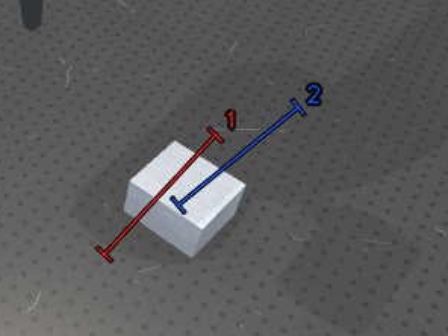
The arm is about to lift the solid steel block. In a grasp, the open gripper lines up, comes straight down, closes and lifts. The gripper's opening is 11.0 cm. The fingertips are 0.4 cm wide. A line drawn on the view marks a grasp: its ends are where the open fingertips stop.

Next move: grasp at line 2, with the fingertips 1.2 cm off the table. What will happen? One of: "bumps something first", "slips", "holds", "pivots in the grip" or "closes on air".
bumps something first
